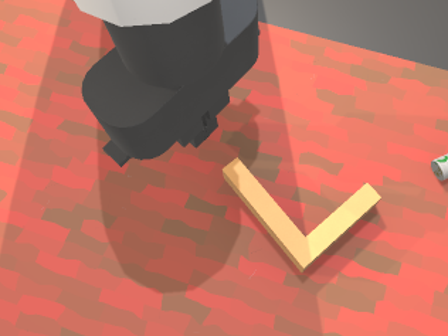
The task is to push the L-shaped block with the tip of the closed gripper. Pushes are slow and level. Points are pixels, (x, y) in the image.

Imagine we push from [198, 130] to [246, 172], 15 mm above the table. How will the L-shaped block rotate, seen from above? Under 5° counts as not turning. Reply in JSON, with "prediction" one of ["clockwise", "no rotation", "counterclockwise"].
{"prediction": "no rotation"}
